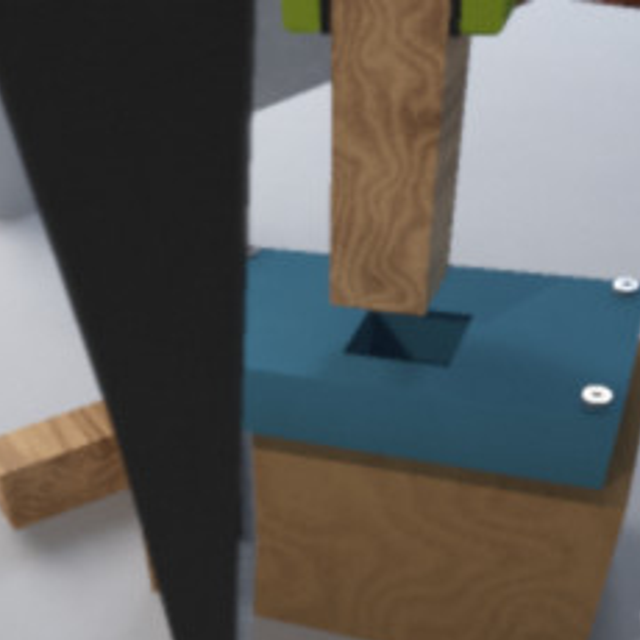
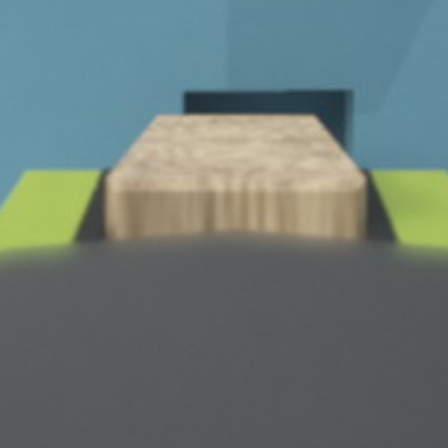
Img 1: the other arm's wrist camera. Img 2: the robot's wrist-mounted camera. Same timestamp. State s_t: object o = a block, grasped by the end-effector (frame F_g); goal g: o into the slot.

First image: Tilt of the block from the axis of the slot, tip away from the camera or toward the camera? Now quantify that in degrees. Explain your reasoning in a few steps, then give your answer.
If it were straight, the block would be seen about 65° from end-on
It's seen about 65° from end-on
Its rear end leans 65 - 65 = 0°
=> 0°
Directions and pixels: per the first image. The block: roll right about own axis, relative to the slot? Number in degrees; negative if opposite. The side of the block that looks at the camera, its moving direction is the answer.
-1
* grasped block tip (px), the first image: (389, 290)
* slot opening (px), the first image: (408, 333)
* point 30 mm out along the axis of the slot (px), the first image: (418, 198)
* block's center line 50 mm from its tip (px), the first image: (403, 28)
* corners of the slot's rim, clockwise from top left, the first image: (372, 303), (473, 314), (449, 367), (341, 353)
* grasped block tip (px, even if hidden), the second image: (235, 192)
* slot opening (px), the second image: (268, 175)
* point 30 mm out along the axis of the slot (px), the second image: (275, 204)
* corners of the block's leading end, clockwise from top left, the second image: (164, 121), (307, 121), (306, 263), (164, 263)
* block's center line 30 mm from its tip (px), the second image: (235, 226)
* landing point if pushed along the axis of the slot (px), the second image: (235, 183)
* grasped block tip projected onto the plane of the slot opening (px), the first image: (387, 333)
